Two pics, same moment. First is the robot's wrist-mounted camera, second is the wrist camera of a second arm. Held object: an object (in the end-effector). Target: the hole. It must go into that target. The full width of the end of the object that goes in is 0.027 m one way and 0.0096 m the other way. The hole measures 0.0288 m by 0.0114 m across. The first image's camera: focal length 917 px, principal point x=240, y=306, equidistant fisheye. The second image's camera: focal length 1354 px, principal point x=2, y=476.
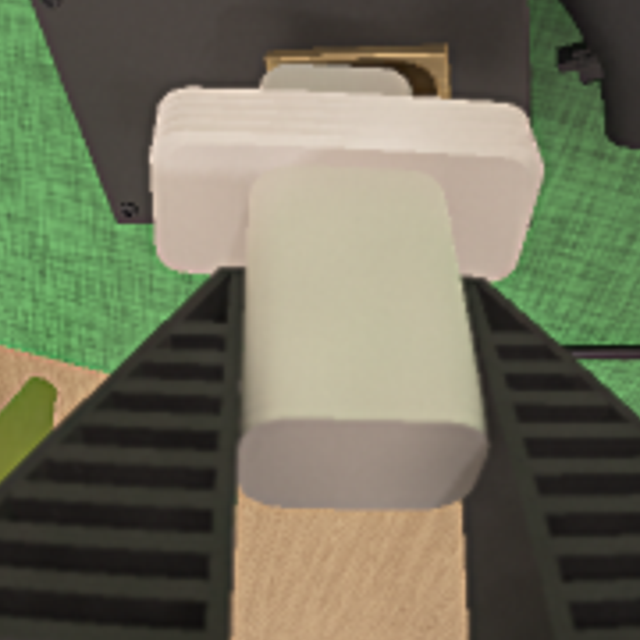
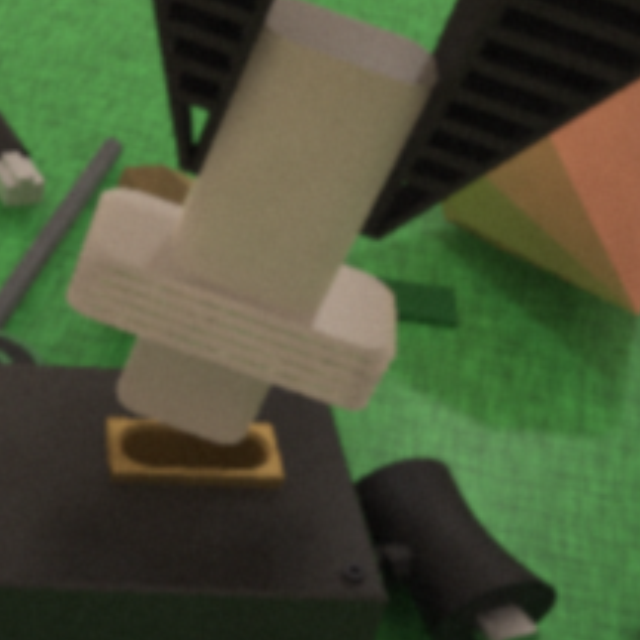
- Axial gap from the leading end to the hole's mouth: 4 mm
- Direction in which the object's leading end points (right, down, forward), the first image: [0.03, -0.73, 0.68]
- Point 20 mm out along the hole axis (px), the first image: x=342, y=158
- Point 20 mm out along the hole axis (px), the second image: x=210, y=364

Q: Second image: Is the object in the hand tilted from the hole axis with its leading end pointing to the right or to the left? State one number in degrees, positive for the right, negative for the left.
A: -12

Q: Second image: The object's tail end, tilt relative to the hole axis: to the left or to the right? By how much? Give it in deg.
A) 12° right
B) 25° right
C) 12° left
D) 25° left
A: A

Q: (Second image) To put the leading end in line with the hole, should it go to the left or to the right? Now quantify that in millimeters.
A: 4 mm right
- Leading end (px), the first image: x=335, y=87
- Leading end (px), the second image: x=179, y=414
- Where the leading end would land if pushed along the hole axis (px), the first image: x=339, y=74
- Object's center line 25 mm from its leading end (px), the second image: x=225, y=313

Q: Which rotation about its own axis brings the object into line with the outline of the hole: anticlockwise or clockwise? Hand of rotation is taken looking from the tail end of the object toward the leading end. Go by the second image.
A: Anticlockwise

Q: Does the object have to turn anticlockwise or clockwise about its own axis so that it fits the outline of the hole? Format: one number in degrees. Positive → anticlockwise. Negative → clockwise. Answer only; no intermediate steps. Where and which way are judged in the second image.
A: 13
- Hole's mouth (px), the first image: x=358, y=92
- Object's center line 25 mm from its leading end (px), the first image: x=342, y=173
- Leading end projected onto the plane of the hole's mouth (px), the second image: x=176, y=431

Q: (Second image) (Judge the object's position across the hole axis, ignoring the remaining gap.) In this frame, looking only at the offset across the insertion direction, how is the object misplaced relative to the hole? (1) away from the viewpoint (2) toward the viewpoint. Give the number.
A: 1

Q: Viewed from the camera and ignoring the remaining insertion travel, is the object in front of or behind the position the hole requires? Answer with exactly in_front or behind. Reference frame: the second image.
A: behind
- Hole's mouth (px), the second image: x=194, y=446

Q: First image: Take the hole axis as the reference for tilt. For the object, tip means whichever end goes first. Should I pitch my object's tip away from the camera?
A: No.

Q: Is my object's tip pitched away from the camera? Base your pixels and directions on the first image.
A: Yes.
